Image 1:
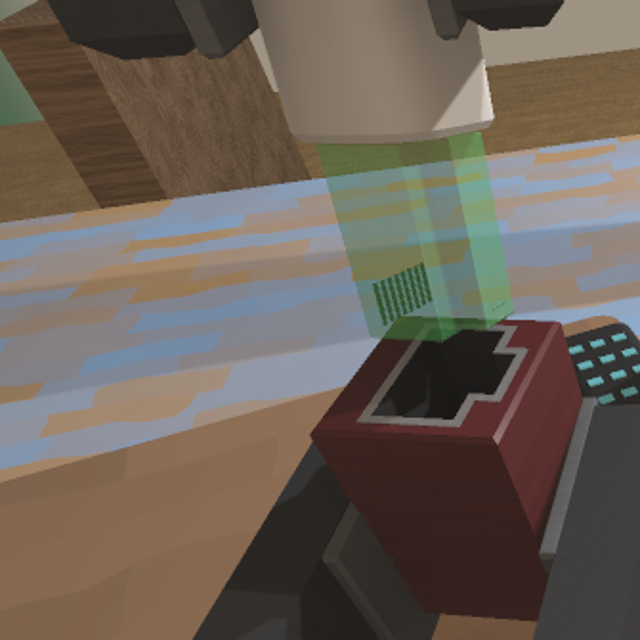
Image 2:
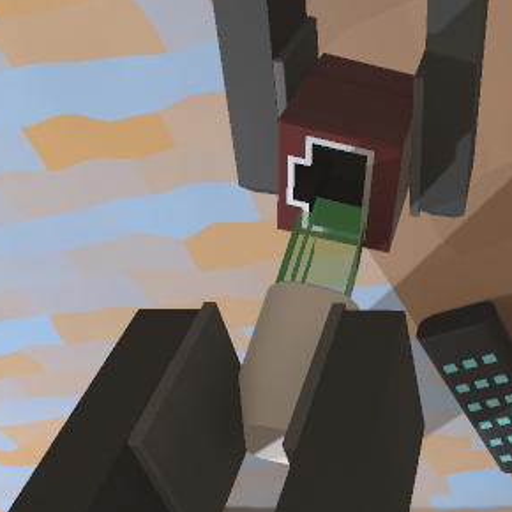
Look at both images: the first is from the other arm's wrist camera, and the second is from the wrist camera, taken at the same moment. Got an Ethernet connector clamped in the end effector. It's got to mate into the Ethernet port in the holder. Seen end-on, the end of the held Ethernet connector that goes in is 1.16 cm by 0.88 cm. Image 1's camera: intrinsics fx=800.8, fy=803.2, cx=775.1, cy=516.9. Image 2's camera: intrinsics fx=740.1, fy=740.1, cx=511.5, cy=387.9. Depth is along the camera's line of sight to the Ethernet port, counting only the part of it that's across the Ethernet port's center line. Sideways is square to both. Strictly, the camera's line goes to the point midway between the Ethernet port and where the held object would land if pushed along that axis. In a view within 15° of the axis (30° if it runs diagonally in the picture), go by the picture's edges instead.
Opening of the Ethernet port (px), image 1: (441, 371)
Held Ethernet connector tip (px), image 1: (444, 319)
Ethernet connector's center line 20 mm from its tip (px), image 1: (383, 60)
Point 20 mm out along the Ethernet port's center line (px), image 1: (337, 133)
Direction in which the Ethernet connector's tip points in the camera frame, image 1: [0.02, 0.86, 0.52]
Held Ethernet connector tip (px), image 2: (339, 230)
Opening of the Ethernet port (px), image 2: (336, 191)
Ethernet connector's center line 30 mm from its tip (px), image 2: (284, 419)
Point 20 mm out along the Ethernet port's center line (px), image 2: (299, 272)
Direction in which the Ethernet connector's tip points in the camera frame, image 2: [0.10, -0.85, 0.51]
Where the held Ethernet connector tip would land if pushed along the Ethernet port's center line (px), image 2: (342, 224)
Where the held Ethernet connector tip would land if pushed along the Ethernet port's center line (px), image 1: (451, 337)

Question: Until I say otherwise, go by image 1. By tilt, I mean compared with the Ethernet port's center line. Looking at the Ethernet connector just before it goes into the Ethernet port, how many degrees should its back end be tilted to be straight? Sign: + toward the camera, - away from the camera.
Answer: +14°

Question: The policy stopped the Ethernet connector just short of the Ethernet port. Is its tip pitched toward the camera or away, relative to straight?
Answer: Its tip is pitched toward the camera.

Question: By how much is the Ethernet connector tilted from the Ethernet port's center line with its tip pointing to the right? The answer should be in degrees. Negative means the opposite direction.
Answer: -9

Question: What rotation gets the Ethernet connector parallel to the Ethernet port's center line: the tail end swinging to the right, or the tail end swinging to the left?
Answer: Left

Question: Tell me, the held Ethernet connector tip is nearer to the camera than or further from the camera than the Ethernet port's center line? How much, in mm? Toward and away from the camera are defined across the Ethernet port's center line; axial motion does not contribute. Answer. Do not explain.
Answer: Further, 4.7 mm

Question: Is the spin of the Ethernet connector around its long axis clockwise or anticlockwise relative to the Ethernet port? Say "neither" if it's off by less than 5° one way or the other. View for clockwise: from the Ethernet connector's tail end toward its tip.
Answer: neither

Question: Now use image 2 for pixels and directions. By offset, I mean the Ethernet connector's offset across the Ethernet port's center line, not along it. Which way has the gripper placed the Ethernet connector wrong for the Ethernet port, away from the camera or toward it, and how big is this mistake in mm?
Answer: Away from the camera, 4.4 mm.
